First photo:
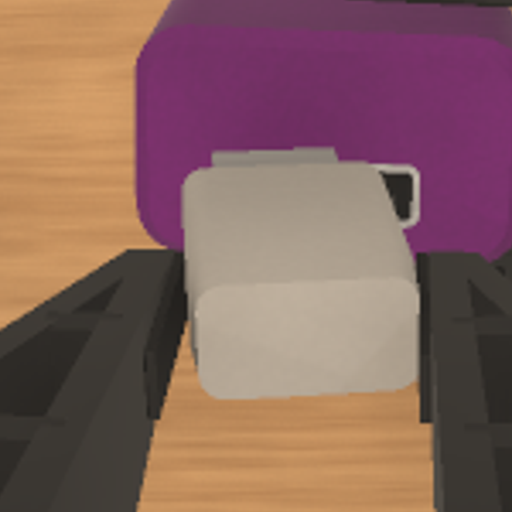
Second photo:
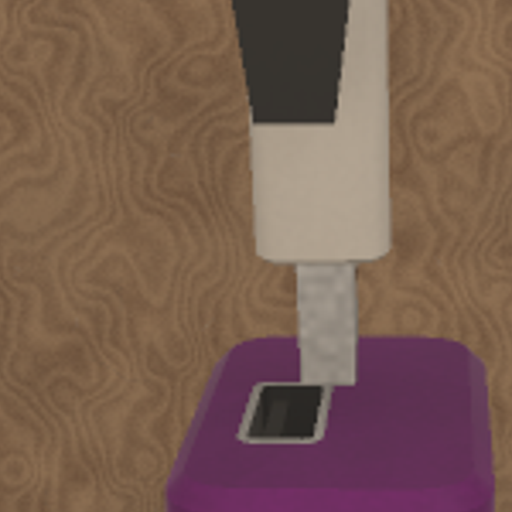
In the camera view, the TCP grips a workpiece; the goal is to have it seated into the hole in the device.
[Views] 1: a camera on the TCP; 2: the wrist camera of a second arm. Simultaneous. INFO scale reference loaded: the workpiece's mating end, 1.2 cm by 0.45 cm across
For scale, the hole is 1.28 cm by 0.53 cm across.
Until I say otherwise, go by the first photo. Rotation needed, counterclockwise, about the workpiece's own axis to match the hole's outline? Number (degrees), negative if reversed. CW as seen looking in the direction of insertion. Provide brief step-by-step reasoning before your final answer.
Across its tip, its midline runs from (212, 173) to (334, 168)
Matched to the hole, that would run from (212, 171) to (334, 170)
So it's rolled about 2° counterclockwise
=> -2
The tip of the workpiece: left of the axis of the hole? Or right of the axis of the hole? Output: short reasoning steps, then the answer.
Tip at (273, 170), hole at (348, 194)
Gap along the axis ≈ 2.6 mm
Pushed straight in, it lands at (276, 161)
Its miss has a component of 77.0 px left
Scale that way ≈ 10.04 px/mm
Offset = 77.0 / 10.04 = 7.7 mm
=> Left
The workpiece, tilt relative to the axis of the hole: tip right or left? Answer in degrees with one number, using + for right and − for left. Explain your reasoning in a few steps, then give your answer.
Tip at (273, 170)
30 mm back along its center line: (300, 299)
If it were straight, that would be at (242, 297)
The difference has a component of 57.3 px right
At about 12.37 px/mm, that's 57.3 / 12.37 = 4.6 mm
Its back end leans asin(4.6 / 30) = 9° that way, so its tip points left
=> -9
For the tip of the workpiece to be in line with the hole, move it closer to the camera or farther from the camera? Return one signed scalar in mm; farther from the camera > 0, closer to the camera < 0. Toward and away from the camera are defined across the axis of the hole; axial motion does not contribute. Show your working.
The first photo: tip at (273, 170), hole at (348, 194)
The second photo: tip at (330, 353), hole at (286, 411)
Let g be the gap along the axis, d the offset away from the first photo's camera, and s the offset to the right in the first photo
s ≈ -7.7 mm
In the first photo it looks -1.4 mm out along the axis: 0.36 g + 0.93 d + 0.06 s = -1.4
In the second photo it looks 4.8 mm out along the axis: 0.94 g + 0.09 d - 0.33 s = 4.8
Solving: g = 2.6 mm, d = -2.0 mm
=> +2.0
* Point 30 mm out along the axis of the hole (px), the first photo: (333, 322)
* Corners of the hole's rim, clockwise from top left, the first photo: (285, 167), (413, 172), (411, 221), (284, 216)
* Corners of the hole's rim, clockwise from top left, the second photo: (262, 385), (324, 385), (313, 440), (245, 439)
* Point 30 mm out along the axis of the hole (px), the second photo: (277, 41)
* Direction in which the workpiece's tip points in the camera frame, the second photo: [0.00, 0.92, 0.39]
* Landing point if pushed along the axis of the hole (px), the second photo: (331, 382)
